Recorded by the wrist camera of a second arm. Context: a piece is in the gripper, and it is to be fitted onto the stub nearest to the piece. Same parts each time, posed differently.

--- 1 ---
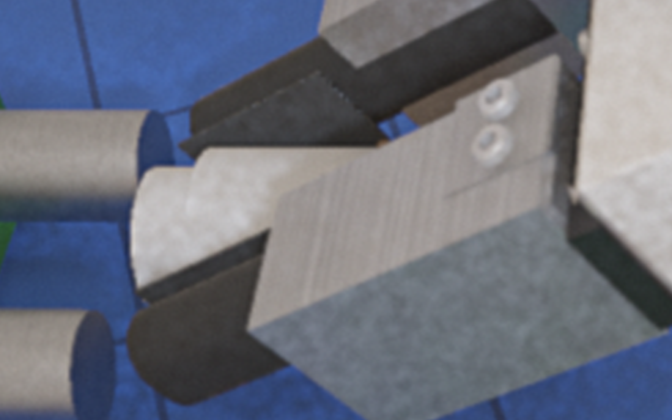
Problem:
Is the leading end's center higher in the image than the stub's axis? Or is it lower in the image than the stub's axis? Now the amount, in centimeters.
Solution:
lower, 1.2 cm

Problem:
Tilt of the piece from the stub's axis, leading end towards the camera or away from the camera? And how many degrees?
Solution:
0°

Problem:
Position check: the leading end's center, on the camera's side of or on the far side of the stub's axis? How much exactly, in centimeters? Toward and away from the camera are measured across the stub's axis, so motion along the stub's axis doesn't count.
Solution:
camera's side, 0.7 cm

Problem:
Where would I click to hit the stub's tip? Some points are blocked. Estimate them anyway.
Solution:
(156, 166)

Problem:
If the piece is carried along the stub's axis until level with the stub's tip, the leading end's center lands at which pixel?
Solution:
(141, 240)

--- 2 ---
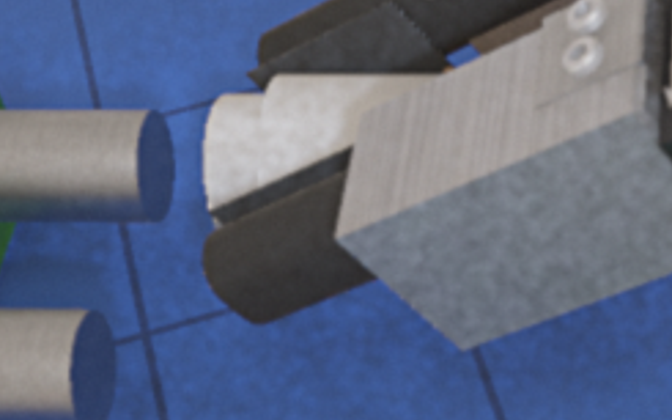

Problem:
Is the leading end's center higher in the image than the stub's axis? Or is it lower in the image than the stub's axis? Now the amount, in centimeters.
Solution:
0.0 cm

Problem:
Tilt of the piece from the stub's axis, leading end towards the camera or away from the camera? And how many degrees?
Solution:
0°

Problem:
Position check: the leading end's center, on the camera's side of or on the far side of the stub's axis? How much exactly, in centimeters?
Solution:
0.0 cm

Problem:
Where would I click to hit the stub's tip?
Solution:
(156, 166)

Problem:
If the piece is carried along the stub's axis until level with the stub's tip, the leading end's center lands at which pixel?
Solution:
(156, 166)

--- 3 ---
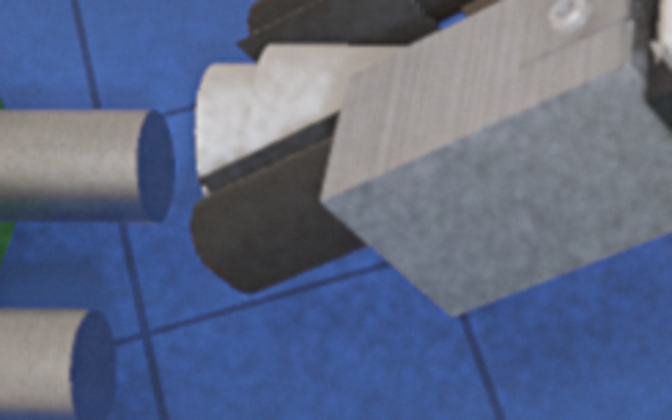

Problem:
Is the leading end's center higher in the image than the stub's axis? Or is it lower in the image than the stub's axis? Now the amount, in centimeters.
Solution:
higher, 0.5 cm

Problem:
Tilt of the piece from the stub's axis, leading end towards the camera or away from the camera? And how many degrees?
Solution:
towards, 2°

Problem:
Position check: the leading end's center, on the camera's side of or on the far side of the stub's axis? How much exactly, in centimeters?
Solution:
camera's side, 0.3 cm

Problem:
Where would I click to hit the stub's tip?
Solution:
(156, 166)

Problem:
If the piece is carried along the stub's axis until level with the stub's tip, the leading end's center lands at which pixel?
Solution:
(148, 136)

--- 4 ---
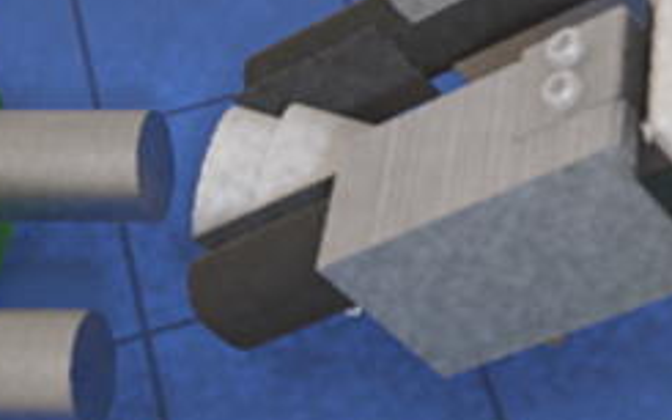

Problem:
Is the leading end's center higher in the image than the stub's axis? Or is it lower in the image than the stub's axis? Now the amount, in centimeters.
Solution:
lower, 0.1 cm

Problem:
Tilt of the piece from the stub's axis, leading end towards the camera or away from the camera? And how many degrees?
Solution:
towards, 6°

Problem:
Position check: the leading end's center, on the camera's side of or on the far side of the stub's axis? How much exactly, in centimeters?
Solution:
far side, 0.2 cm

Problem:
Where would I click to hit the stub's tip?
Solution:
(156, 166)

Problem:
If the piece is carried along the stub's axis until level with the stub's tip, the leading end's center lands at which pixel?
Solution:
(159, 174)

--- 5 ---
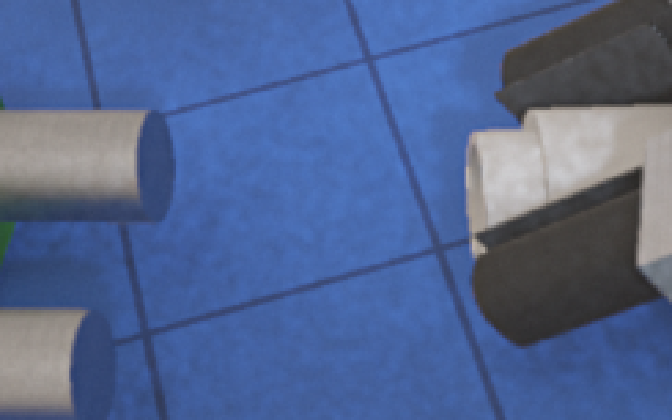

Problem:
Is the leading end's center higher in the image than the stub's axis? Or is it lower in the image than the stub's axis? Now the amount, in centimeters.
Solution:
lower, 0.6 cm

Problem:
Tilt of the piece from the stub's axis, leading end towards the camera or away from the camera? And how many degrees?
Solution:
towards, 17°

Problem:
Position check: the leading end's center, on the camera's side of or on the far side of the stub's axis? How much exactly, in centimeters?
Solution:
far side, 0.2 cm

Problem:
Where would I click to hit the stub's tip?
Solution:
(156, 166)

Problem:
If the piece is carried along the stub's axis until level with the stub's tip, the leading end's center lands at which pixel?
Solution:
(160, 201)

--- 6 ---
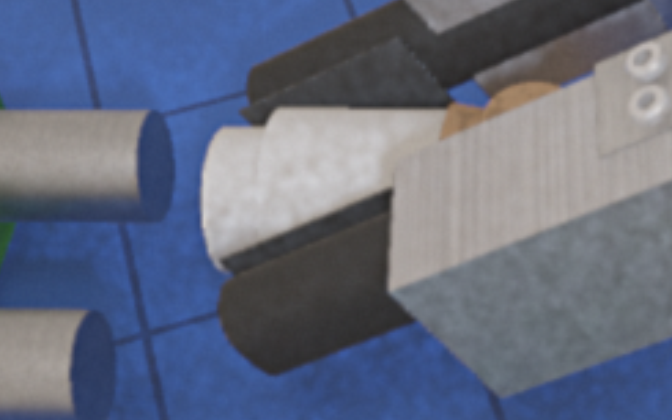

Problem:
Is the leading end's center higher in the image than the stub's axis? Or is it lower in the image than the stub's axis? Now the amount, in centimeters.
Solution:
lower, 0.5 cm

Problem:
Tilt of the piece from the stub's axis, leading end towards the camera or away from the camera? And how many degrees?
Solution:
0°

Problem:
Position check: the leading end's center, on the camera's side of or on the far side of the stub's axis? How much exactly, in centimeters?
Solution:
camera's side, 0.7 cm

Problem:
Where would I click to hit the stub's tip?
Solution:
(156, 166)

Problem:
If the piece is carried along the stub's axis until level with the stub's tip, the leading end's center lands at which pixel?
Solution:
(141, 200)

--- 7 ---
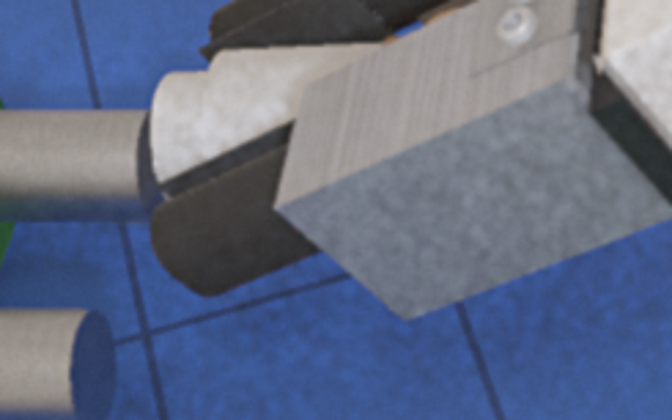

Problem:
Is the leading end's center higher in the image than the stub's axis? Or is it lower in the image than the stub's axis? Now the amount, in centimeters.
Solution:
higher, 0.4 cm

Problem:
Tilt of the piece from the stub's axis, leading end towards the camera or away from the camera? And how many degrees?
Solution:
away, 1°

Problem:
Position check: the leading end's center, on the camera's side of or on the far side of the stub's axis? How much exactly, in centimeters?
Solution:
far side, 0.2 cm

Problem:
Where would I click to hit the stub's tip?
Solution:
(156, 166)

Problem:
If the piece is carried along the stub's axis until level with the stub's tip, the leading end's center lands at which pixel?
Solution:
(159, 144)

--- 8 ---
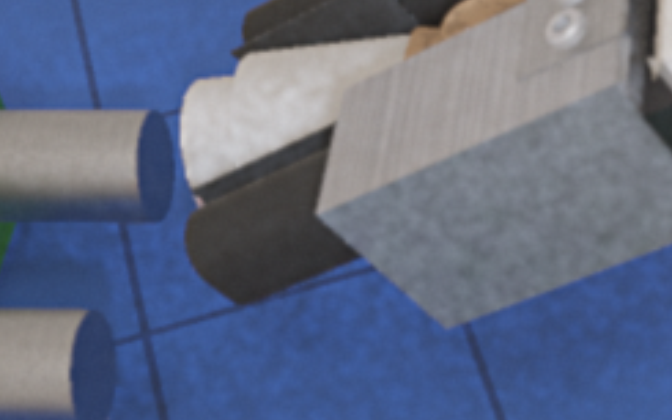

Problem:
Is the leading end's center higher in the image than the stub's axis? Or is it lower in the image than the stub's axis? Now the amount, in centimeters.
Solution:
higher, 0.2 cm

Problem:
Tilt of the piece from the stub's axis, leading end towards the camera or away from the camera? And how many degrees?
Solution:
away, 3°

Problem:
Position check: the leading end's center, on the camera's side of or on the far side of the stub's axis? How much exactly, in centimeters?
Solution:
camera's side, 0.2 cm

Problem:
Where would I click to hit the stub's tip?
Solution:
(156, 166)

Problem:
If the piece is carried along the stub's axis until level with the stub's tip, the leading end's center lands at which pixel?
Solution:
(150, 152)
